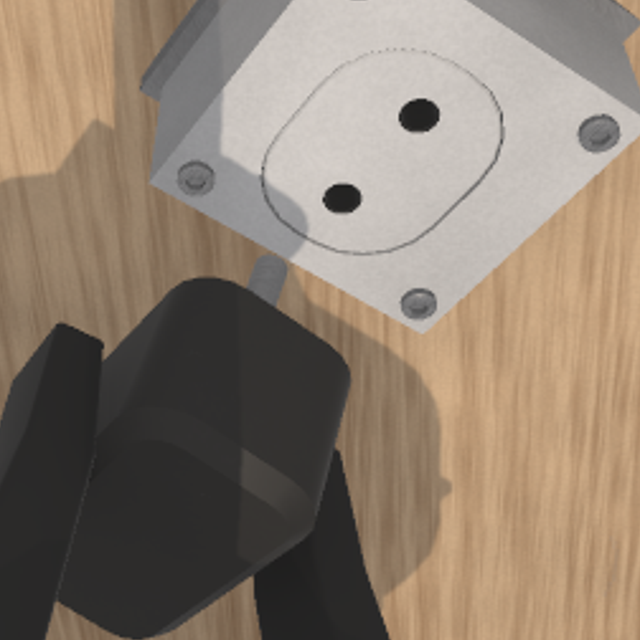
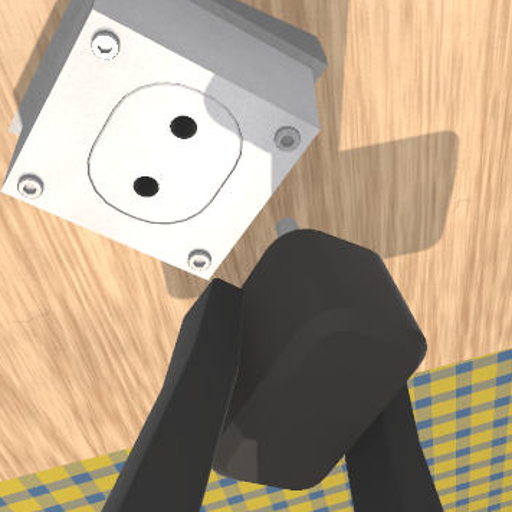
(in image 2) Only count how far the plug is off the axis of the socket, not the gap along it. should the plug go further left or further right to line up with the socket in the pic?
further left

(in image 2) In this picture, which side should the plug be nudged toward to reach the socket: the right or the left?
It should be nudged toward the left.

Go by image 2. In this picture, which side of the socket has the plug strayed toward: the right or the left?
It has strayed toward the right.

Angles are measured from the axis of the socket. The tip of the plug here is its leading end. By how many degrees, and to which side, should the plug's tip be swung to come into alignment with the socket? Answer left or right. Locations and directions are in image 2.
12 degrees, right

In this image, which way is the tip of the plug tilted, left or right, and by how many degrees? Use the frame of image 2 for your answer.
Left, 12 degrees

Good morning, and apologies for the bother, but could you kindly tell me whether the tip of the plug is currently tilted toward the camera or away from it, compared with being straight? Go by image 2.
Away

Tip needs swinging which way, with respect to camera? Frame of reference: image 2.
Toward the camera.
